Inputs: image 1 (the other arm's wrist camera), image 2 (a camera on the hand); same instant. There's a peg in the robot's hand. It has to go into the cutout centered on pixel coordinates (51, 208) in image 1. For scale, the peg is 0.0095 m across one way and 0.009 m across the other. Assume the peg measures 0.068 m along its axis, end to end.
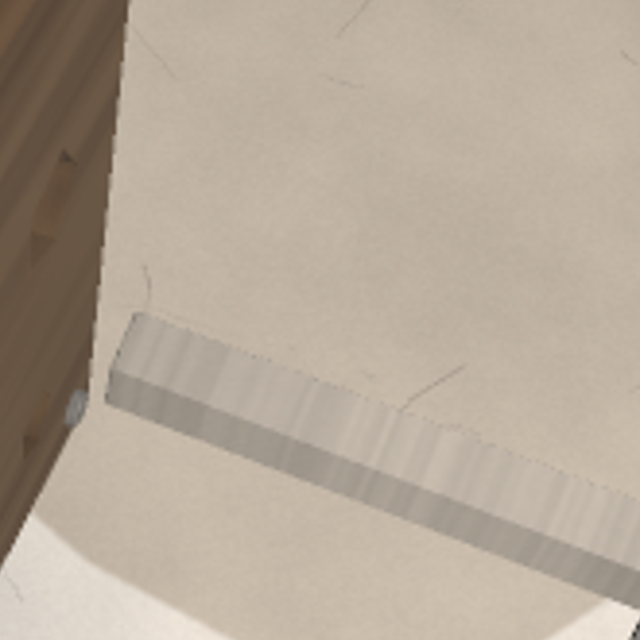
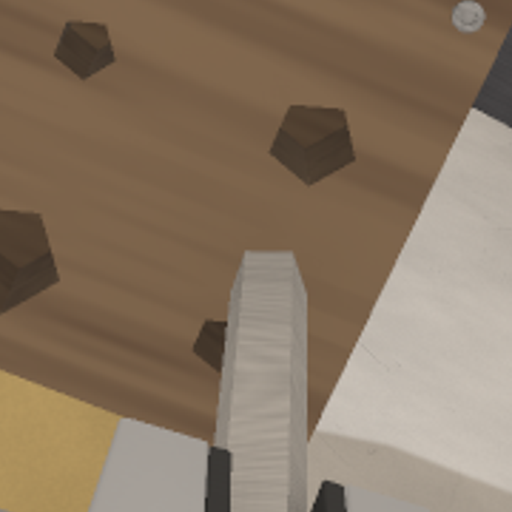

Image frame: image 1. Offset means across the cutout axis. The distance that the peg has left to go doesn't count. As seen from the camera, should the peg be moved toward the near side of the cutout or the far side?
near
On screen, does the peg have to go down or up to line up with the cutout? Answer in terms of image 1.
Up
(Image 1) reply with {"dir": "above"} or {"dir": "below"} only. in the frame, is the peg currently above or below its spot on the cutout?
{"dir": "below"}
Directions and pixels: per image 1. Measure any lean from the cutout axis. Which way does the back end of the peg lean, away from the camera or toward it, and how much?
Away from the camera, 3 degrees.
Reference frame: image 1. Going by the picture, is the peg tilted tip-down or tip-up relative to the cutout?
tip-up
